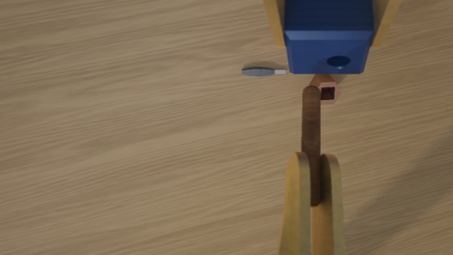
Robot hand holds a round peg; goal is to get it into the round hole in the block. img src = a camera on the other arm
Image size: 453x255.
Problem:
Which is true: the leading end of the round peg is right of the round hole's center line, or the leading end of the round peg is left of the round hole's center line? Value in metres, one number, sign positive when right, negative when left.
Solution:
-0.0097
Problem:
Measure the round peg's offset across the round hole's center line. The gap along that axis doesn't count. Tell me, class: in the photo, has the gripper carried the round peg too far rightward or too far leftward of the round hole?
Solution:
It has carried it too far leftward.
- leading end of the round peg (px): [311, 88]
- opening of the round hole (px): [338, 62]
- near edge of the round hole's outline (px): [338, 56]
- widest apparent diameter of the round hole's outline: 24 px
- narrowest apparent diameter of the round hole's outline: 11 px
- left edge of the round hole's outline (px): [326, 62]
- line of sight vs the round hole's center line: 61°
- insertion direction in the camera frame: [0.00, -0.93, 0.38]
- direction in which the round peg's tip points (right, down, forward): [0.01, -0.93, 0.36]
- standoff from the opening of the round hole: 0.0106 m
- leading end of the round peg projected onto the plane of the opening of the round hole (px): [311, 61]
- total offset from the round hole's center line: 0.0098 m
